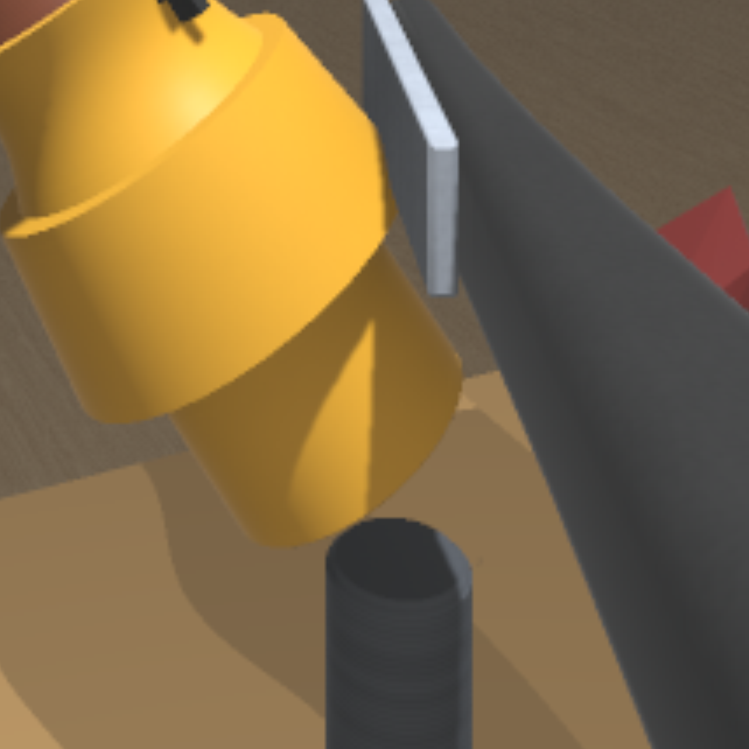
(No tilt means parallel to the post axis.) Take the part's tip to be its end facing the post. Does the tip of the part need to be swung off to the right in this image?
No.
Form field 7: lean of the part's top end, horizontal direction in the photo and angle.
Left, 34°
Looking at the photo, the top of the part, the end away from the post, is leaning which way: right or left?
left
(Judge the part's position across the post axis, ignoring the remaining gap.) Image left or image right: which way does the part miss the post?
Image left
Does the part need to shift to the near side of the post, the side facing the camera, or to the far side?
far
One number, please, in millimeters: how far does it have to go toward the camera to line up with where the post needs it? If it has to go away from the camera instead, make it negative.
-2 mm
